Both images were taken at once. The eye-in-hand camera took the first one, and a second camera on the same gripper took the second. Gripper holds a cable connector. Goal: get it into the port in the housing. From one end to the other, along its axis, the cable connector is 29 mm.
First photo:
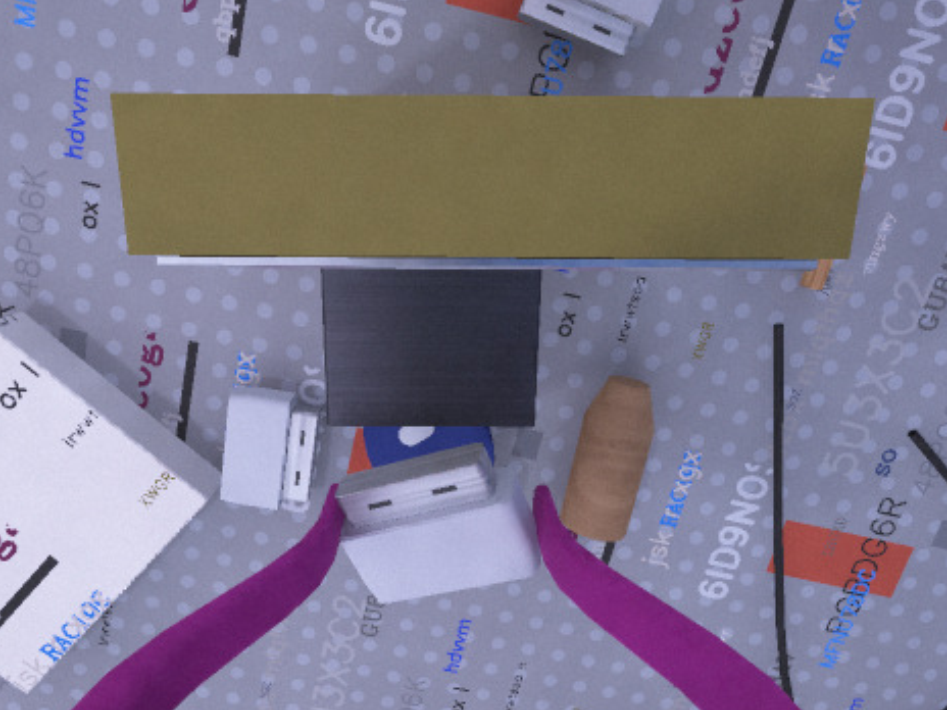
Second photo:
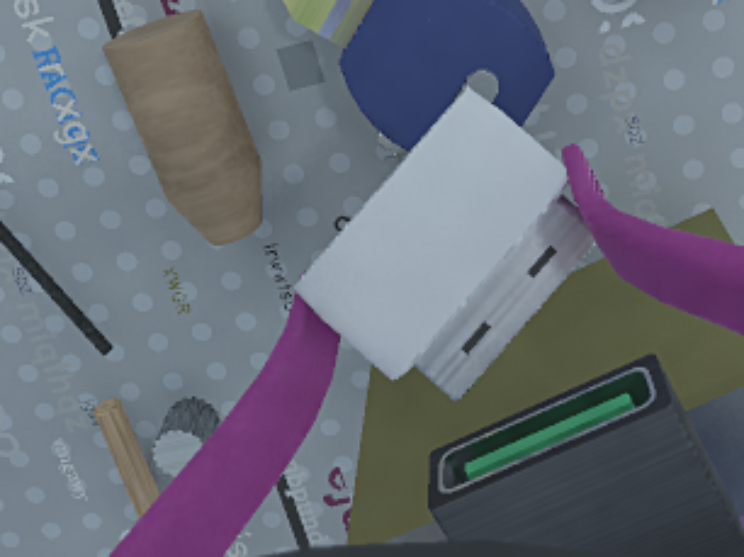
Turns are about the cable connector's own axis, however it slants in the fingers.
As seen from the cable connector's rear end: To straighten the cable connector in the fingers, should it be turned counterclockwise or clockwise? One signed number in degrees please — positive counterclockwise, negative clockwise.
-9
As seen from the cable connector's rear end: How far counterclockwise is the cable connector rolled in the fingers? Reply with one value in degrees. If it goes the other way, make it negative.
9
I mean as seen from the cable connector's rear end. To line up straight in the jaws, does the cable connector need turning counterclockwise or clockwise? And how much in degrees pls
clockwise, 9°
